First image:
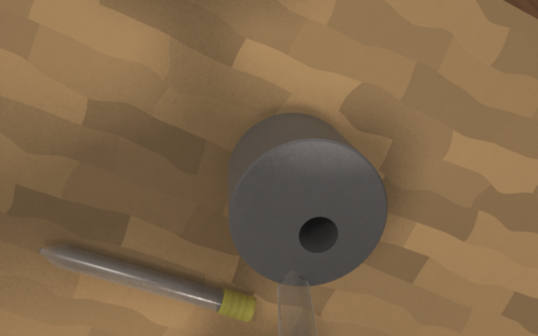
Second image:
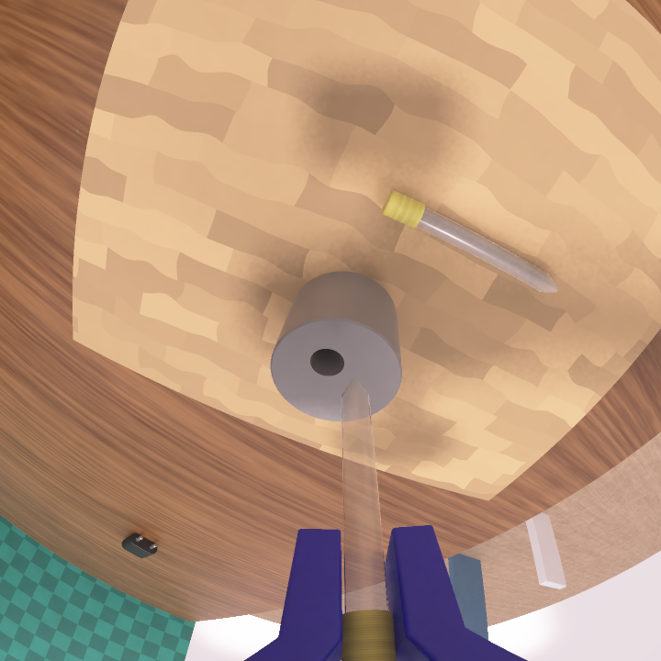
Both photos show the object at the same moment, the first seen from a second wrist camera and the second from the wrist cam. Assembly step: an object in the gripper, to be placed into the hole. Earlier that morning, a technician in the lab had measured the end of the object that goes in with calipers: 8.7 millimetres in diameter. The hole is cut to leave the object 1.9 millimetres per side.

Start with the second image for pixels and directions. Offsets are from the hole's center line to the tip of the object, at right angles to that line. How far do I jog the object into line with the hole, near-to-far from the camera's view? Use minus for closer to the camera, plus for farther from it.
+5 mm
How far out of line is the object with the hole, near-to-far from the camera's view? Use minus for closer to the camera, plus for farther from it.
-5 mm
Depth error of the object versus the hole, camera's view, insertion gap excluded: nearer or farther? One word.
nearer
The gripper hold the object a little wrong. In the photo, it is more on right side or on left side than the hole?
Right side
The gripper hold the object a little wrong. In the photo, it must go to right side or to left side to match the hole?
Left side
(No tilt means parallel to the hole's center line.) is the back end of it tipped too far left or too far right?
right
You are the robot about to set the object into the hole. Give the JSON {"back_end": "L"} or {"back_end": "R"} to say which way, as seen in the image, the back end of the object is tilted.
{"back_end": "R"}
